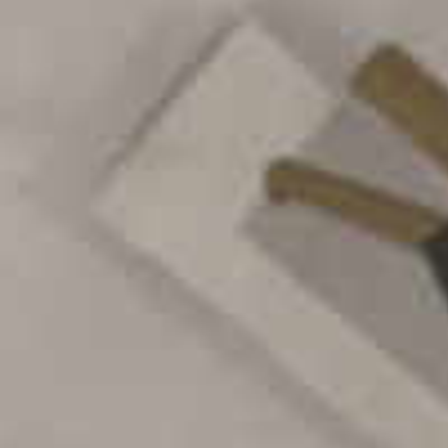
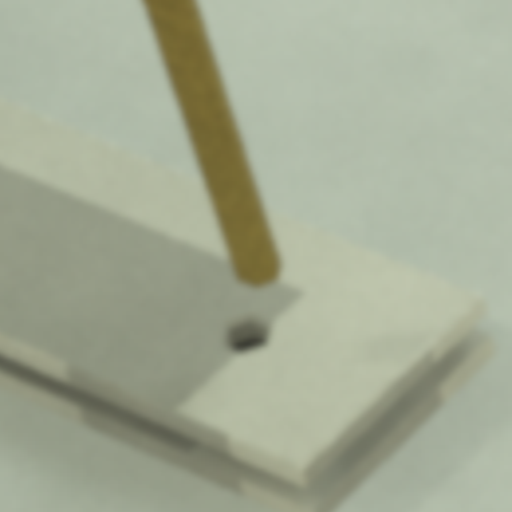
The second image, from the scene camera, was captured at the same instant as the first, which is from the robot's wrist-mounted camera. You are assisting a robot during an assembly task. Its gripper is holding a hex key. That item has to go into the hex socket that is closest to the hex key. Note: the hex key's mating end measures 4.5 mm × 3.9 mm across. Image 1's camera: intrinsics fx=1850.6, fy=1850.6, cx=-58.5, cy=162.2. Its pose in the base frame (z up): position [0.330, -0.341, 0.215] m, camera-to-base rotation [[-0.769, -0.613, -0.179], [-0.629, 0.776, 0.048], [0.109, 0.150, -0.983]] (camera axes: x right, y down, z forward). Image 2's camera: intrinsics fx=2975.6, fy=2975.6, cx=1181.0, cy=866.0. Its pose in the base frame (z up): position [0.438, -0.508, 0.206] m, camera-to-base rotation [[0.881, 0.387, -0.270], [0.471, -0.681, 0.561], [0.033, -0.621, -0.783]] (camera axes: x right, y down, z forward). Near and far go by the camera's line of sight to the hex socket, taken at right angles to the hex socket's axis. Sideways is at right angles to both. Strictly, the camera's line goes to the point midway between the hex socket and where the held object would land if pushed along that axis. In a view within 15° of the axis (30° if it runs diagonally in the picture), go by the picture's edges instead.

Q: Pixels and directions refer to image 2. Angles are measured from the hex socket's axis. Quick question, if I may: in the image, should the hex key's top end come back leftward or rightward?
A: It should come back 3° rightward.
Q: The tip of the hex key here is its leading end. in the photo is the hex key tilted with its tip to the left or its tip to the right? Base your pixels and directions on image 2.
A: right
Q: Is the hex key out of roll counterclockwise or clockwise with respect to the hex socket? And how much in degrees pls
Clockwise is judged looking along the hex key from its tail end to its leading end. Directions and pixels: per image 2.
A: Hard to tell from this view: probably between 15° clockwise and 13° counterclockwise. I'd look again from closer, or from another side.
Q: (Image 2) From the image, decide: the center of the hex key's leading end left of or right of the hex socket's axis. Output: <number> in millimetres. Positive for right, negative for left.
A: 3
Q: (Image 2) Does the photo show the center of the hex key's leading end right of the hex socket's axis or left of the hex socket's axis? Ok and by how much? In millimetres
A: Right, 3 mm
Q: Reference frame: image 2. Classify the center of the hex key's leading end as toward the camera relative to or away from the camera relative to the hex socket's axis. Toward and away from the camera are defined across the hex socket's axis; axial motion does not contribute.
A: Toward
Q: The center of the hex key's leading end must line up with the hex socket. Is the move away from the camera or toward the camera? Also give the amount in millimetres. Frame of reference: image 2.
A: Away, 3 mm
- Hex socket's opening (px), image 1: (284, 185)
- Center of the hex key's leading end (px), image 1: (280, 175)
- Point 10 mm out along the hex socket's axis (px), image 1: (310, 200)
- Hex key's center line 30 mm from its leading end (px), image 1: (383, 215)
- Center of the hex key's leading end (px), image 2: (260, 274)
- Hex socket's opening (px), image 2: (245, 333)
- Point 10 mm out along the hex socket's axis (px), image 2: (223, 253)
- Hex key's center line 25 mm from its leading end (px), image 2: (189, 59)
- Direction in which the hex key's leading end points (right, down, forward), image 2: [0.00, 0.59, 0.80]
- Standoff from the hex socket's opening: 9 mm
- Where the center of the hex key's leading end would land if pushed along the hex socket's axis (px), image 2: (280, 348)
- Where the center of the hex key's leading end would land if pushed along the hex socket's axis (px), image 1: (257, 162)
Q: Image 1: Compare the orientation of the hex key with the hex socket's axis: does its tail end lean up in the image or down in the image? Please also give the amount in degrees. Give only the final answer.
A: Up, 3°
